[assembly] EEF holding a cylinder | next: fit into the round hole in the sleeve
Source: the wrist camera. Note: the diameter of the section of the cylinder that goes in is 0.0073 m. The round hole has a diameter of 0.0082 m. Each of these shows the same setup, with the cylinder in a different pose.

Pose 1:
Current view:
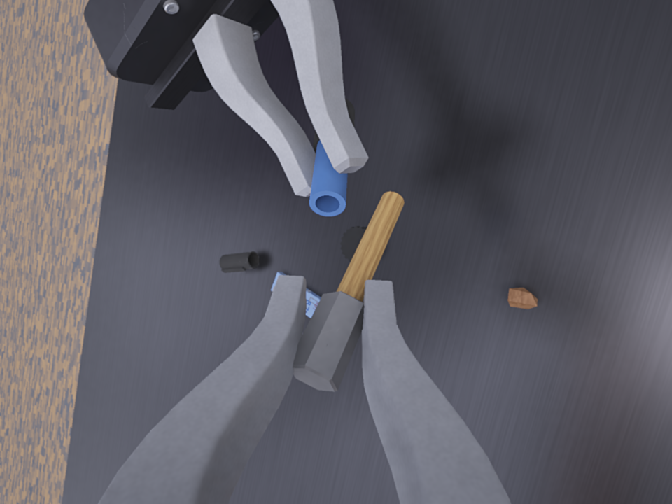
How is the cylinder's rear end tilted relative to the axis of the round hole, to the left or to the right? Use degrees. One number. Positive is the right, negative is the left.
-19
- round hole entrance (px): [327, 204]
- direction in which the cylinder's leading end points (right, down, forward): [0.38, -0.74, 0.56]

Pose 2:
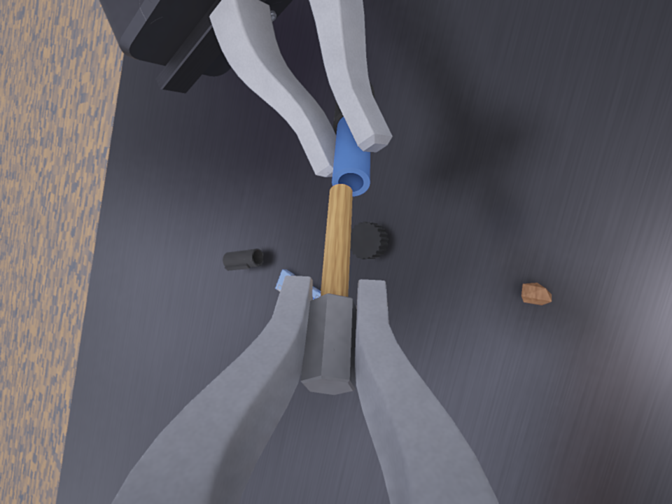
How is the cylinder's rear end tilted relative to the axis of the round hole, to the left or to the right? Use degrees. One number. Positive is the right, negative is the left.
0
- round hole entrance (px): [350, 182]
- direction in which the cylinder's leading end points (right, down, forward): [0.05, -0.81, 0.59]

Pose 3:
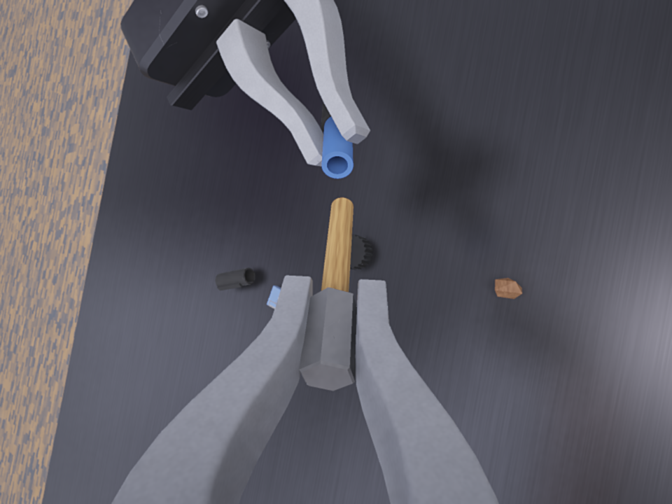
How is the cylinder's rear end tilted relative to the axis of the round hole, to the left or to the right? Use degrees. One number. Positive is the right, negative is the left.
-3
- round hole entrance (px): [337, 165]
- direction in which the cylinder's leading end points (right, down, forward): [0.06, -0.69, 0.72]
